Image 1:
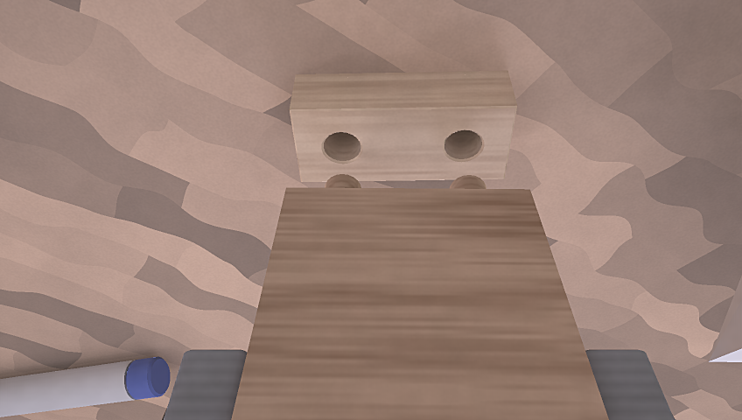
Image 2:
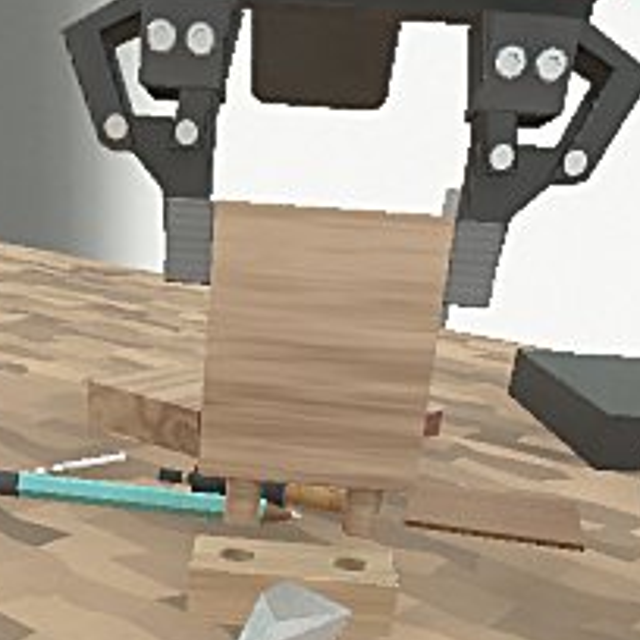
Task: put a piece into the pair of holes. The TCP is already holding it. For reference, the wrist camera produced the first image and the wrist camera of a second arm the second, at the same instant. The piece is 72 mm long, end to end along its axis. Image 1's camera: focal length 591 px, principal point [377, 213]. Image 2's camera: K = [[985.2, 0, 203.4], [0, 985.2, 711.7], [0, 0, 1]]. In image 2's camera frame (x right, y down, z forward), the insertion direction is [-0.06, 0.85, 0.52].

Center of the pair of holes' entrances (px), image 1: [402, 147]
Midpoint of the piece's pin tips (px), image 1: [405, 188]
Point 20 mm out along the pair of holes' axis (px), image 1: [404, 205]
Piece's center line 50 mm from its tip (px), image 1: [412, 354]
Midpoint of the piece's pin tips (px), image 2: [299, 529]
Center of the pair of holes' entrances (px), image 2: [293, 558]
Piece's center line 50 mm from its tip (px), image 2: [322, 315]
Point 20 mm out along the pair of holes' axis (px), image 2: [302, 483]
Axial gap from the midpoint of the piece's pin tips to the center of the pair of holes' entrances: 9.8 mm
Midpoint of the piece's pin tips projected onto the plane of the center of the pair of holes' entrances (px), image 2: [295, 565]
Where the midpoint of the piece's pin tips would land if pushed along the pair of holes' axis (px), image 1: [404, 161]
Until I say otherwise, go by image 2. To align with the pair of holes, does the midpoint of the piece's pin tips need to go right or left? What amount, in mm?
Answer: Left, 0.6 mm
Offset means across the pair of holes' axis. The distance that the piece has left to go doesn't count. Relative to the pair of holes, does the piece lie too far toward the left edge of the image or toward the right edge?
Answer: It lies too far toward the right edge.
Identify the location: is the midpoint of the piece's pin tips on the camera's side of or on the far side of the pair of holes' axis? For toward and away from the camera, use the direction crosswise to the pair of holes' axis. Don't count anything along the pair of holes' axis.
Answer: Camera's side
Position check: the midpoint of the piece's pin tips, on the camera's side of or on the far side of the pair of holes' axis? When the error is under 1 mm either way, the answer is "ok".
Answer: Camera's side
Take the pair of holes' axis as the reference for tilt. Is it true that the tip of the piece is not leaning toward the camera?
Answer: No
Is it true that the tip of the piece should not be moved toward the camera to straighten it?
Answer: Yes
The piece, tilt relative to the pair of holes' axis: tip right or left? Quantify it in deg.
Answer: Right, 1°
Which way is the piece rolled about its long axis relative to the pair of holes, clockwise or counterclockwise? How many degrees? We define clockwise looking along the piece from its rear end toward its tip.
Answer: Clockwise, 1°
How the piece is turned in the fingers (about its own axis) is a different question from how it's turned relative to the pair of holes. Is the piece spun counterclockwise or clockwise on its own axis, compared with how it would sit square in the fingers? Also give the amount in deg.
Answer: 0°
